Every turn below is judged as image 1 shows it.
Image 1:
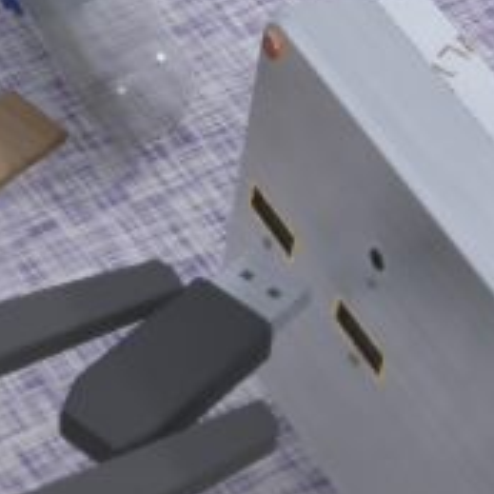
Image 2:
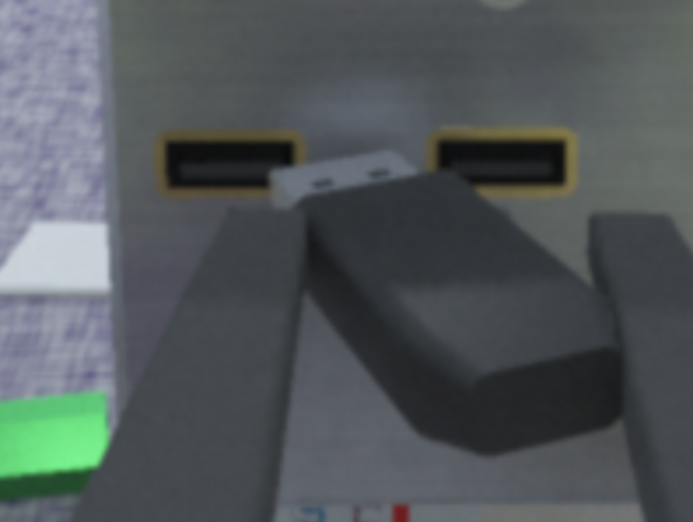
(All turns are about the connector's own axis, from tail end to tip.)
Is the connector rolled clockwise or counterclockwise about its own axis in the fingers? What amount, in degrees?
Counterclockwise, 4°
